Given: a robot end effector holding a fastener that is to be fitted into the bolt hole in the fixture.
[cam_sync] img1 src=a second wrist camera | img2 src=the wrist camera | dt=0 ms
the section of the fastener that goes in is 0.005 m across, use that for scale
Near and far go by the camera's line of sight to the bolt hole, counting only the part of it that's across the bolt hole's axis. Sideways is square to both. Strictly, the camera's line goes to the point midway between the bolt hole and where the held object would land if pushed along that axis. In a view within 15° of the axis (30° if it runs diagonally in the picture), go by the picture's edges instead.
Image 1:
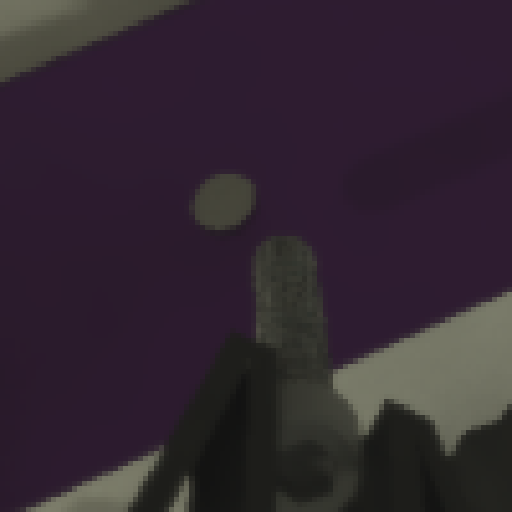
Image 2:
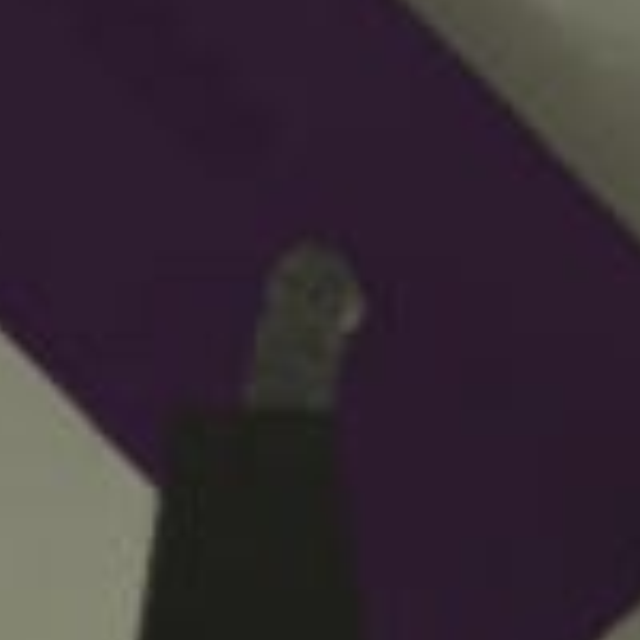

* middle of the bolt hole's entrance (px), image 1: (226, 205)
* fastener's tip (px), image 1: (284, 262)
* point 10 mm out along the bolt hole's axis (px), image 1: (253, 254)
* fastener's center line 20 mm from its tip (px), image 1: (294, 365)
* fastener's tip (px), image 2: (312, 281)
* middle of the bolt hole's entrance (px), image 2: (320, 304)
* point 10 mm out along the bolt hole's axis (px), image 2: (300, 344)
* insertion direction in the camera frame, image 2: [0.14, -0.11, 0.98]
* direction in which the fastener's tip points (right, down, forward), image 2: [0.11, -0.30, 0.95]
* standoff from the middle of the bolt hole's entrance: 7.9 mm
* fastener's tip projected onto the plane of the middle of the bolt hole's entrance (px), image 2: (327, 252)
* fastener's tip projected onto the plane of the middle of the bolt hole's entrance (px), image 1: (262, 224)
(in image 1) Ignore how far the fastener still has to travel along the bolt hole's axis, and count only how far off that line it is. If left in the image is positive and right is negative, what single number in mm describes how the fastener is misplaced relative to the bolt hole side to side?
-1.8 mm
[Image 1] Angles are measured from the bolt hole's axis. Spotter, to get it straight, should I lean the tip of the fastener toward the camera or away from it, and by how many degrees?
Toward the camera, 8°
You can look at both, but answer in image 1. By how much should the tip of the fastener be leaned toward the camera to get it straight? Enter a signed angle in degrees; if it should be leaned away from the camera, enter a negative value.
8°
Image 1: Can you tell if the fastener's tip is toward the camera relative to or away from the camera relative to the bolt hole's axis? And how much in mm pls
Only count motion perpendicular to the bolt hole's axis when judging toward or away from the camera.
3.0 mm away
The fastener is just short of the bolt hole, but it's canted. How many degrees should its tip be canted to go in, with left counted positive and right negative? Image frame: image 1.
+9°
